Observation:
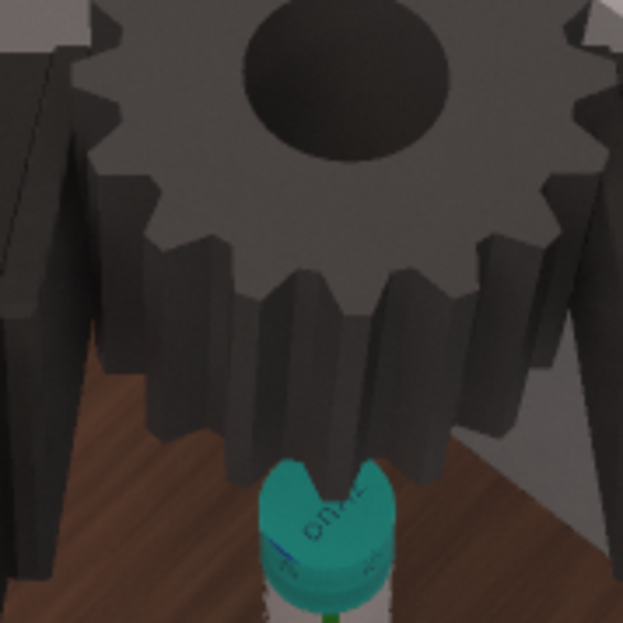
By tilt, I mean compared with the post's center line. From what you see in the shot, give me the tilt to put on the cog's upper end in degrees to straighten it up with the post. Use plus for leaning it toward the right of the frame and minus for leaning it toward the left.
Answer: -3°

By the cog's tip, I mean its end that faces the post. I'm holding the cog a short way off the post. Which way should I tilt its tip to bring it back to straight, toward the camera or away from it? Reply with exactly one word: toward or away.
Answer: toward
